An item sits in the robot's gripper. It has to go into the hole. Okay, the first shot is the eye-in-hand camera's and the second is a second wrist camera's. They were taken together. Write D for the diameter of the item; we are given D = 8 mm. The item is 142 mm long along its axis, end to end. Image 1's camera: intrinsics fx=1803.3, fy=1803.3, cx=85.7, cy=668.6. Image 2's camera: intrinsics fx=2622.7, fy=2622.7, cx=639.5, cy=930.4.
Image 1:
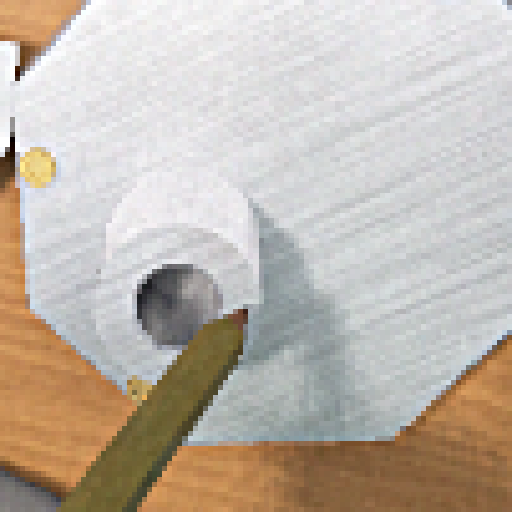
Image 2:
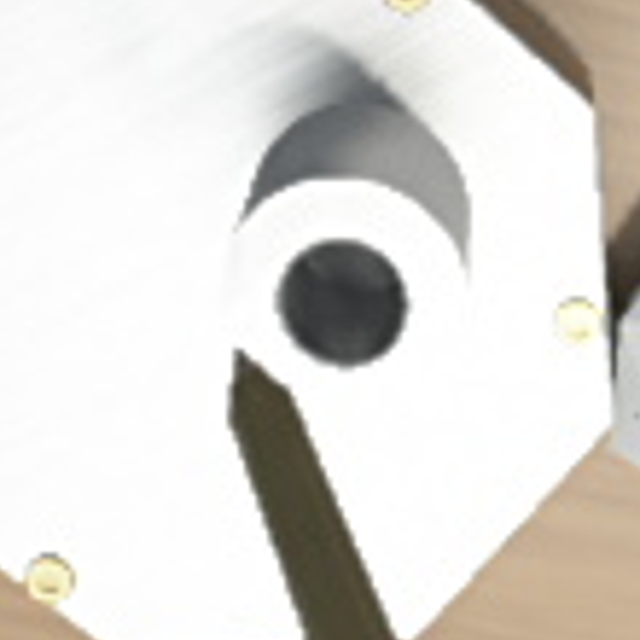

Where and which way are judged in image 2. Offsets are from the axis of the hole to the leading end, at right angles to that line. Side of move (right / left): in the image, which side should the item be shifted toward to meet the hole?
Right

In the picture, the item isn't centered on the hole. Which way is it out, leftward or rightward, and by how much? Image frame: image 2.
Leftward, 10 mm

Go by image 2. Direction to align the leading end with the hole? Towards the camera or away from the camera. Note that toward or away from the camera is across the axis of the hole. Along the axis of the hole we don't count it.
towards

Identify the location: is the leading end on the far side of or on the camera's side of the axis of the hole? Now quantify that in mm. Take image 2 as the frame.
far side, 6 mm

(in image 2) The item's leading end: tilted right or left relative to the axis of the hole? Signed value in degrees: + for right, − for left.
-12

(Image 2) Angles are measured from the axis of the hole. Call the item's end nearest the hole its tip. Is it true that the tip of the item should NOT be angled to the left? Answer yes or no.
yes
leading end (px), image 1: (247, 307)
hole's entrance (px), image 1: (177, 308)
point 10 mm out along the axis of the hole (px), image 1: (175, 327)
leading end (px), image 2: (236, 347)
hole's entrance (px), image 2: (343, 304)
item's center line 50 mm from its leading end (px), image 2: (299, 508)
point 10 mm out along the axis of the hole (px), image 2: (337, 330)
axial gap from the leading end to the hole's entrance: 7 mm
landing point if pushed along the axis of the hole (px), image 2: (242, 328)
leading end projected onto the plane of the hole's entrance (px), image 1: (247, 294)

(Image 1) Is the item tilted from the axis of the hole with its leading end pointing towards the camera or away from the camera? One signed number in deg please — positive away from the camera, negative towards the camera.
1
